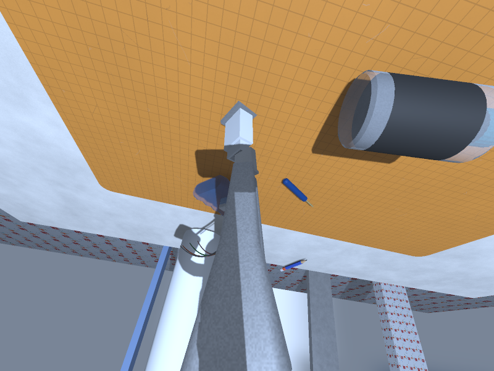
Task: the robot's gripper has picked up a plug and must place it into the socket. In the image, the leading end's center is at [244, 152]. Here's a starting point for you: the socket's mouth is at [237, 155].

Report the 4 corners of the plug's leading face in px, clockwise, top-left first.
[234, 154], [250, 146], [255, 149], [239, 157]

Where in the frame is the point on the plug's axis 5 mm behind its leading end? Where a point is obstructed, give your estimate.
[245, 158]

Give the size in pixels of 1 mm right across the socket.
1.4

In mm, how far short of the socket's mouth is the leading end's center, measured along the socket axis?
10.7 mm

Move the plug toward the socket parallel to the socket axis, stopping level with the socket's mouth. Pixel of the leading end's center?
[244, 139]

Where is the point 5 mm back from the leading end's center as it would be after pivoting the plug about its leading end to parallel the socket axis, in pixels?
[244, 158]

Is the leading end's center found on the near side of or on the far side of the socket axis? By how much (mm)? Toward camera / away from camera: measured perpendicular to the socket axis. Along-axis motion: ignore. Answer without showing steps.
near side, 17.5 mm

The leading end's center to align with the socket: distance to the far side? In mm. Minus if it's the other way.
17.5

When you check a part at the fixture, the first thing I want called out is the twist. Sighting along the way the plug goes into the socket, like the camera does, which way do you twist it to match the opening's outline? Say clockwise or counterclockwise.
counterclockwise

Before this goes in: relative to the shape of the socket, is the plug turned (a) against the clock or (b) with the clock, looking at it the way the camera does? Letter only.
b

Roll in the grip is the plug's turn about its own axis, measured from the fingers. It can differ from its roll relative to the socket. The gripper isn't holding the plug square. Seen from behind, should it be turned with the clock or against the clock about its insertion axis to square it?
It should be turned with the clock.

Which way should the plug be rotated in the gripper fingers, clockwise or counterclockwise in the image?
Clockwise

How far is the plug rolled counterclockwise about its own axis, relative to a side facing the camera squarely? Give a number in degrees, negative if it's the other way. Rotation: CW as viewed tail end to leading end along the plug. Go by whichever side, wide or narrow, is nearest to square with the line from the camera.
35

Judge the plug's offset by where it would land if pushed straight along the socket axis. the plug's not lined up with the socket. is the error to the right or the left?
to the right

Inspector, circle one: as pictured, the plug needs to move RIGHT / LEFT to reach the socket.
Left

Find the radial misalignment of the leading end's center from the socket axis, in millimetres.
18.1 mm
